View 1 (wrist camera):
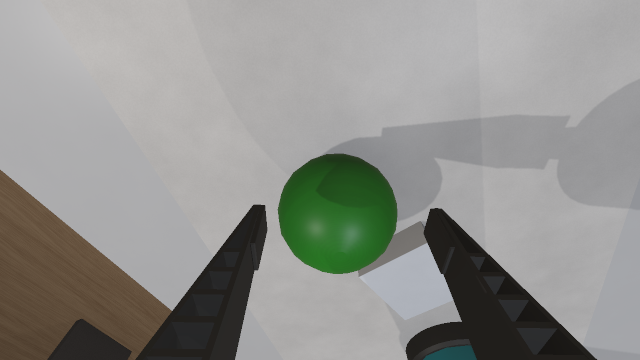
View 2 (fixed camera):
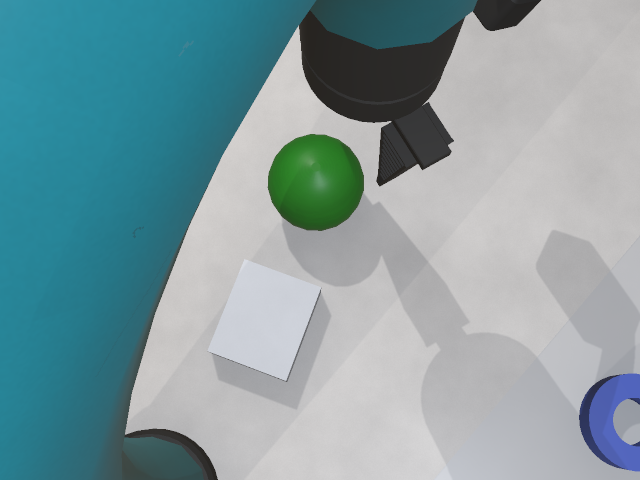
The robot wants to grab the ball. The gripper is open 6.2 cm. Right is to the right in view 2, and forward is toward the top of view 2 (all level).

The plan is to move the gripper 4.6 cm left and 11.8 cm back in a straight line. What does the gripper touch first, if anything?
Nothing
